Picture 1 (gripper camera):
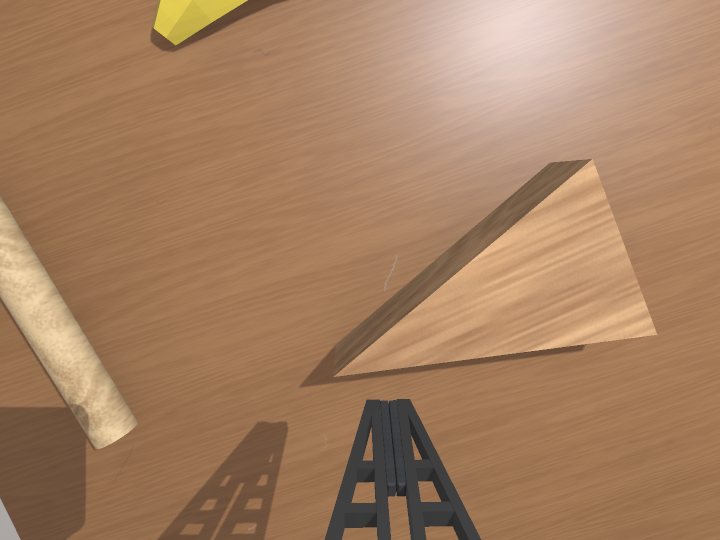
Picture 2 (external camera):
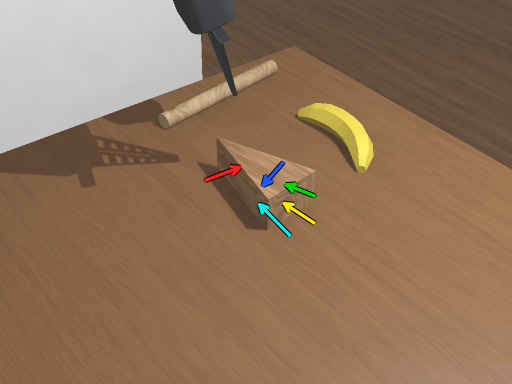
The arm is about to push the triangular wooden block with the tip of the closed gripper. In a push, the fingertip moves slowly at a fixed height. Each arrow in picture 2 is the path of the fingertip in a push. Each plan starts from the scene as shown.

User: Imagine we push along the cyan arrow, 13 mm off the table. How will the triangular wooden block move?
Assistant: It slides, and turns clockwise by about 25° (seen from above).

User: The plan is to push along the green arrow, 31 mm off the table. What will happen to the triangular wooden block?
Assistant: It slides along with almost no turn.
